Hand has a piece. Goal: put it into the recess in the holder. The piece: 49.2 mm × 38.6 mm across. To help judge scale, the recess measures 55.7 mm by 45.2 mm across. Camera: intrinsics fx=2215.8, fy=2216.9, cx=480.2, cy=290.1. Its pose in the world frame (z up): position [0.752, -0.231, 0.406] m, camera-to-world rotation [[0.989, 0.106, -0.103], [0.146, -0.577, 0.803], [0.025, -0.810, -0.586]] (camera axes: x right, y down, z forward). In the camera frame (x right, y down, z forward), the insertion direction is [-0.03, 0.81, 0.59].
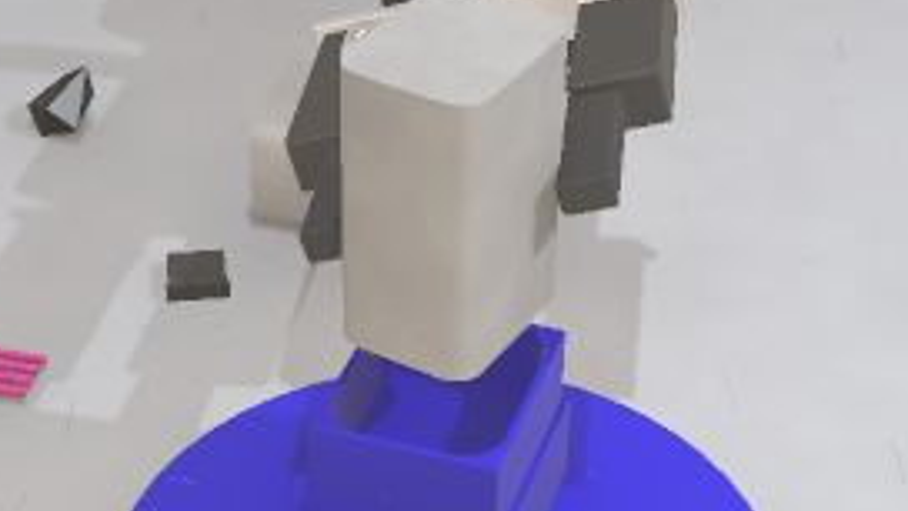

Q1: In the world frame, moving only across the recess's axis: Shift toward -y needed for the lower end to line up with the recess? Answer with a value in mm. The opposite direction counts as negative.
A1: 4

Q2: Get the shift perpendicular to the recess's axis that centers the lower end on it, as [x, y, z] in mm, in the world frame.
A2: [-1.5, -4.1, 0.0]

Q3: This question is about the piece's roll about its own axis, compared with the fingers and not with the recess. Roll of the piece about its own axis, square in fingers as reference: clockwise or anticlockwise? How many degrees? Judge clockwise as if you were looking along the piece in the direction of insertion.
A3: Clockwise, 26°

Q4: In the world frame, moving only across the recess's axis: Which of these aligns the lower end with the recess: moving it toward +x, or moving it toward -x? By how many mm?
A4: -x, 2 mm

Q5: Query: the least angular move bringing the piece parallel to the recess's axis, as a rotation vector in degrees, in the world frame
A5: [0, 0, 0]

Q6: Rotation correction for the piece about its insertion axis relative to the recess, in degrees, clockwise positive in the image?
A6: -13

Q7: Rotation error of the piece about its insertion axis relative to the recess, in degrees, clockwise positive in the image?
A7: +13

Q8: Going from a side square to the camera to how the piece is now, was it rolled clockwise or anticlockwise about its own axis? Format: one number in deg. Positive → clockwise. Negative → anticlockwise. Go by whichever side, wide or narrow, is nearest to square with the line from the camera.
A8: 30

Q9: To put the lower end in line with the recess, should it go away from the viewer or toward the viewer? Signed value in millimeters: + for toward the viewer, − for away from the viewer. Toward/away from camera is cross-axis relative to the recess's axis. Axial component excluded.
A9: 4
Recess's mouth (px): [440, 377]
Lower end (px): [450, 311]
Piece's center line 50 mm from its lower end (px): [453, 142]
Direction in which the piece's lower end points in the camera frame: [-0.03, 0.81, 0.59]
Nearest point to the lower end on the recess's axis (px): [441, 320]
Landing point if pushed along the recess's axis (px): [449, 368]
